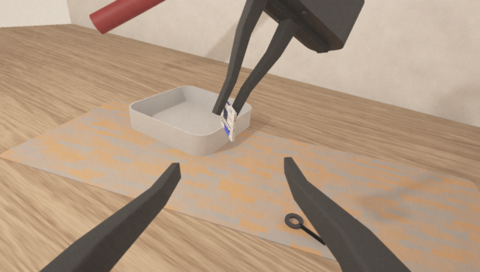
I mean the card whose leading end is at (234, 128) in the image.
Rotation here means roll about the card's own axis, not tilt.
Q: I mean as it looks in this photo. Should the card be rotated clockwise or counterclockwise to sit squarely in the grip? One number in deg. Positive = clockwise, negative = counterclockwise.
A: 30.4
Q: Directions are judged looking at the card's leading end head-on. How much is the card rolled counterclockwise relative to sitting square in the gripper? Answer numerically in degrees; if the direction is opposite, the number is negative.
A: 30.4
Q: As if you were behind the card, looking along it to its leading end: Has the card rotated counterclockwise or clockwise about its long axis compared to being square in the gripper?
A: Clockwise
